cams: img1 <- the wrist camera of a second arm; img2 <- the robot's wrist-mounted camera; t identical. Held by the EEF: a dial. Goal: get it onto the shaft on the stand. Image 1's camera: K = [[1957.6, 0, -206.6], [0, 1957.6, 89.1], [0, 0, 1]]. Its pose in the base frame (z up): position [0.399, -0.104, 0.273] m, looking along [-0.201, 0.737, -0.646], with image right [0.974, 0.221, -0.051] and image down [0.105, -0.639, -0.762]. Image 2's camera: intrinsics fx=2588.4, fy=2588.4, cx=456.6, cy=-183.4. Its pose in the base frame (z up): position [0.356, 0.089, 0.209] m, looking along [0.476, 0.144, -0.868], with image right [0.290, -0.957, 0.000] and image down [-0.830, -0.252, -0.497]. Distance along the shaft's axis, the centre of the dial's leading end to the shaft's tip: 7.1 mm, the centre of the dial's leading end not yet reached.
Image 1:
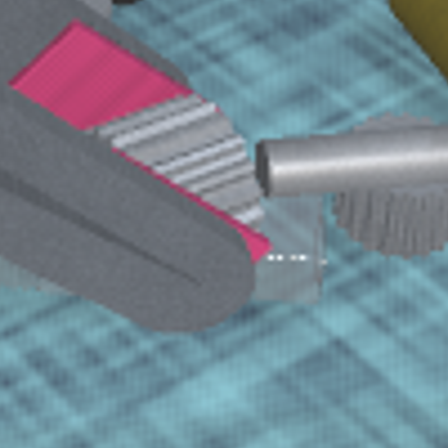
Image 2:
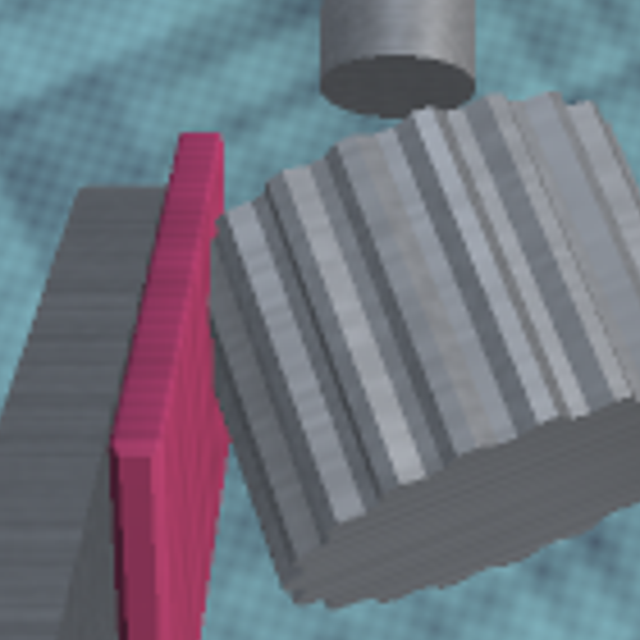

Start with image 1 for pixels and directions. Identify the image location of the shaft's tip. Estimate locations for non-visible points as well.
(262, 169)
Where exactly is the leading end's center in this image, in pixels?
(213, 173)
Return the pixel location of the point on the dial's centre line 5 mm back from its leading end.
(183, 185)
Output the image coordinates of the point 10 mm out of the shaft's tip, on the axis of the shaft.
(192, 175)
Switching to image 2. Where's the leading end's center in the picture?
(398, 211)
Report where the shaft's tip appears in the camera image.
(397, 87)
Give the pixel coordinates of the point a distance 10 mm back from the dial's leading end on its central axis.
(467, 386)
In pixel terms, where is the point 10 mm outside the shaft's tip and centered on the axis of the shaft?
(395, 265)
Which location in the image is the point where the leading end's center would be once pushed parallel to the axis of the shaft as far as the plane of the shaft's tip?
(399, 87)
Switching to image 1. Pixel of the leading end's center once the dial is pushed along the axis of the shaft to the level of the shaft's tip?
(262, 169)
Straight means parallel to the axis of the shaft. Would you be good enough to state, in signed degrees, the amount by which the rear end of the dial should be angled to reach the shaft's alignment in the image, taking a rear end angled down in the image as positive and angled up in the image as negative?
-14°
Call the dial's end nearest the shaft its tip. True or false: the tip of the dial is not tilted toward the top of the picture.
False
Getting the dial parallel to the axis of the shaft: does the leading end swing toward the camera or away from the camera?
toward
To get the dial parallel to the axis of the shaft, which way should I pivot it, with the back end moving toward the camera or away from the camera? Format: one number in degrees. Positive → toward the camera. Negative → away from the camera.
-16
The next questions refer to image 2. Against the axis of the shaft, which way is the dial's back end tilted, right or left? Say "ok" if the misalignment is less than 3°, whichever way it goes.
right
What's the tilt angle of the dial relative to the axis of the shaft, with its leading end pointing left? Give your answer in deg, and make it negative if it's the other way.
21
